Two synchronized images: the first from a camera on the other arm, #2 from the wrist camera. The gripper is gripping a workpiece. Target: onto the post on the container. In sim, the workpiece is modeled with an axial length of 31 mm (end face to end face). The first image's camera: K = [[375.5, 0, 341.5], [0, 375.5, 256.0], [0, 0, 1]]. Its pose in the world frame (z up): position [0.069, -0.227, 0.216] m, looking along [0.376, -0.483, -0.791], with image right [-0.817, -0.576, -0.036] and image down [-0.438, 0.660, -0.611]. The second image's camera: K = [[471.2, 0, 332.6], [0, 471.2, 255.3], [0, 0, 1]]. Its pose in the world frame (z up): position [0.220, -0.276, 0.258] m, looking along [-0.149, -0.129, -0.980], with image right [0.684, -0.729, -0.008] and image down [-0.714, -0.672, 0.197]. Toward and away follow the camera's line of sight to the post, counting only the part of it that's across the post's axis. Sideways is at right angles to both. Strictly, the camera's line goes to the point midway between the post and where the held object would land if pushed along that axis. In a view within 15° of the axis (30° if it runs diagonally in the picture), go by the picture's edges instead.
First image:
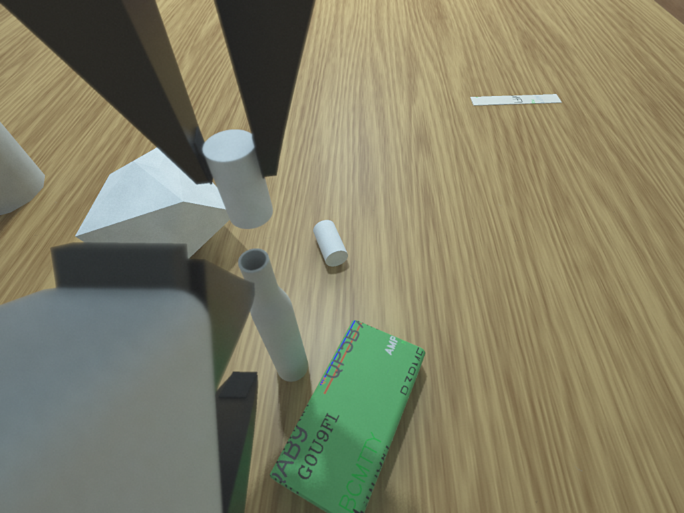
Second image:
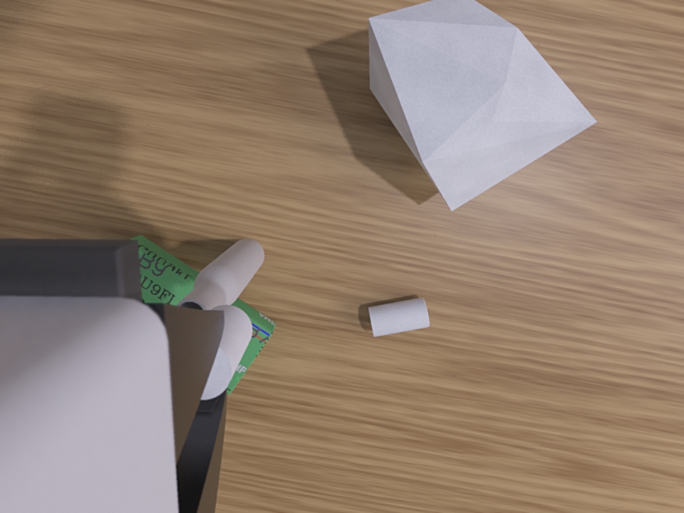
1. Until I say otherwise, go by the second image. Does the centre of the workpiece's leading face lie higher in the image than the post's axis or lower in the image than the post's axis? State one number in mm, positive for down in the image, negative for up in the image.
1
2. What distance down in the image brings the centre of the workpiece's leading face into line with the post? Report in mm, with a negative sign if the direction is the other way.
-1
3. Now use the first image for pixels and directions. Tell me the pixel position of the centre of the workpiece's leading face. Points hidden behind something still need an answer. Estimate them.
x=251, y=213
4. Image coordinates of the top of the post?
x=253, y=260
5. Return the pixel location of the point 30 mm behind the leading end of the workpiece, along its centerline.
x=229, y=146
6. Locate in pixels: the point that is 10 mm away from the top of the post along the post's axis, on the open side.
x=247, y=243
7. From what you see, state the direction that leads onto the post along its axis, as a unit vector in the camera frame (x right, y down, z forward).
[0.04, 0.61, 0.79]
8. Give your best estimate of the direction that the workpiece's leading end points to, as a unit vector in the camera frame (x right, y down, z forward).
[0.04, 0.61, 0.79]
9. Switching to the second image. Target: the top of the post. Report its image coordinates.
x=190, y=315
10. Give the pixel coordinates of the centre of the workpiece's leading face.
x=227, y=329
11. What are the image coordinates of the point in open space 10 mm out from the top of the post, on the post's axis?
x=181, y=324
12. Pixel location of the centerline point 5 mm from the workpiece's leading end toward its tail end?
x=223, y=334
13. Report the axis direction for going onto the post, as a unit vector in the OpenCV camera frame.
[0.01, -0.20, 0.98]
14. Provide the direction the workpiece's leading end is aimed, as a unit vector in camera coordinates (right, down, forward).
[0.01, -0.20, 0.98]
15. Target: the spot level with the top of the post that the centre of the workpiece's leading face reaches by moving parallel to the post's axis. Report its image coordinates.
x=233, y=318
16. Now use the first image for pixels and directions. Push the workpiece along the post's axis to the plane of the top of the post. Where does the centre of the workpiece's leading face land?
x=257, y=230
